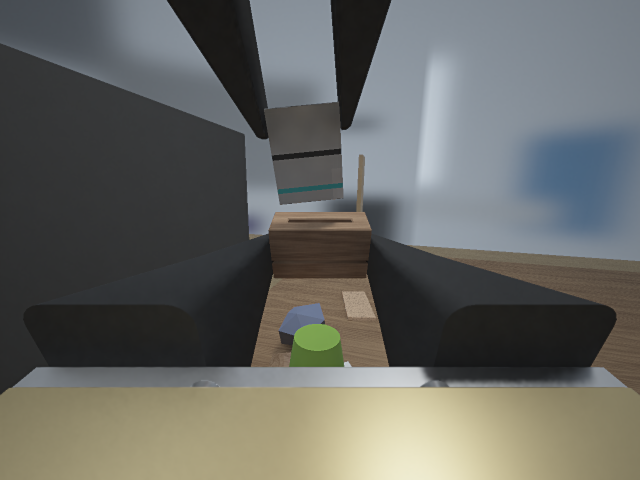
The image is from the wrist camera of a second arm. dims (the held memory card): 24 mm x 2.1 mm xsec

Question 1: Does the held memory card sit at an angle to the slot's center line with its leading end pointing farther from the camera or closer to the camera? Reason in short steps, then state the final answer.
If it were straight, the held memory card would be seen about 69° from end-on
It's seen about 72° from end-on
Its back end leans 72 - 69 = 3° farther from the camera, so its leading end points closer to the camera
=> closer
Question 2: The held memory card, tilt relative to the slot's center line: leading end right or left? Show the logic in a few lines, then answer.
Leading end at (311, 200)
30 mm back along its center line: (302, 112)
If it were straight, that would be at (310, 111)
The difference has a component of 8.0 px left
At about 3.12 px/mm, that's 8.0 / 3.12 = 2.6 mm
Its back end leans asin(2.6 / 30) = 5° that way, so its leading end points right
=> right
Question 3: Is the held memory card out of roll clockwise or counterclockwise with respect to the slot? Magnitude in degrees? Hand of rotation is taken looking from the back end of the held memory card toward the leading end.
4° counterclockwise
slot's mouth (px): (320, 220)
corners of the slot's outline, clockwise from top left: (288, 218), (351, 218), (352, 221), (287, 221)
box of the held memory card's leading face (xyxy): [279, 196, 343, 205]
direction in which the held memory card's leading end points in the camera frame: [0.09, 0.89, 0.46]
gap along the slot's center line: 8.2 mm
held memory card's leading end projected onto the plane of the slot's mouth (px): (312, 220)
